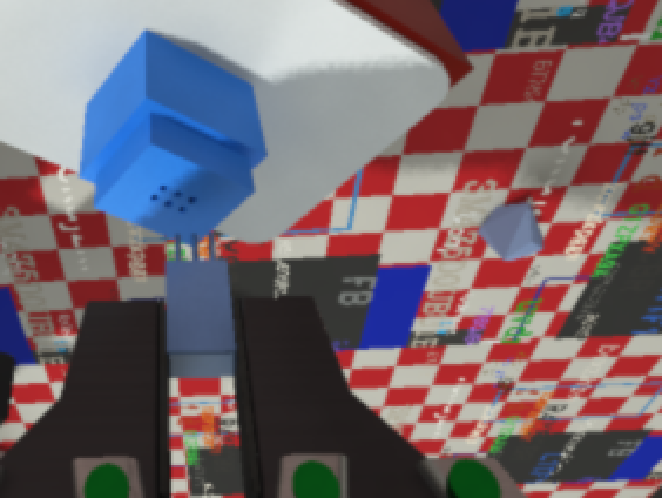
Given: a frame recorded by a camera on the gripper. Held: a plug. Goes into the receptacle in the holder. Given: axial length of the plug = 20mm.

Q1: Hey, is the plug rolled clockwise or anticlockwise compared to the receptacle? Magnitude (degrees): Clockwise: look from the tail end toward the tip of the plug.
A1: Anticlockwise, 36°
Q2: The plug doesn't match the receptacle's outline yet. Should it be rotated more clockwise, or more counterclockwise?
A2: It should be rotated more clockwise.
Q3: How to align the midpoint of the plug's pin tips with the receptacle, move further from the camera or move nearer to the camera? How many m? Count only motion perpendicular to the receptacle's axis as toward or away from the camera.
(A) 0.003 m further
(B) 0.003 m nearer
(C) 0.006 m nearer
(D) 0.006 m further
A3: C
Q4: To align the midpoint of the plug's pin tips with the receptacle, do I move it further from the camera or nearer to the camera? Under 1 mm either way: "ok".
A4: Nearer
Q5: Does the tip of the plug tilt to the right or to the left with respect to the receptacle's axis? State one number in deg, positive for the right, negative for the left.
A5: 1
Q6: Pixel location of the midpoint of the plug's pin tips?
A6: (194, 240)
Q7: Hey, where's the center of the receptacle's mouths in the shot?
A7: (173, 199)
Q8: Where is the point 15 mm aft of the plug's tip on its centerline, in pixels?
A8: (199, 331)
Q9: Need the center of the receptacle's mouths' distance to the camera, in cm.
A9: 10.0 cm
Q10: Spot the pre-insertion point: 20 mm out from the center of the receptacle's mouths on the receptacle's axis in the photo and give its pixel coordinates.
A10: (180, 323)
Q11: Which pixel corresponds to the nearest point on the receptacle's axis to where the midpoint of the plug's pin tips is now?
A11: (174, 215)
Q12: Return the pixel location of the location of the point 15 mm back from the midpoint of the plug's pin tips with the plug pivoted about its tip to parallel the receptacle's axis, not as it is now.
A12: (202, 333)
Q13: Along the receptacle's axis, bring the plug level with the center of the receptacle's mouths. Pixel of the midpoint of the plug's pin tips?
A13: (193, 224)
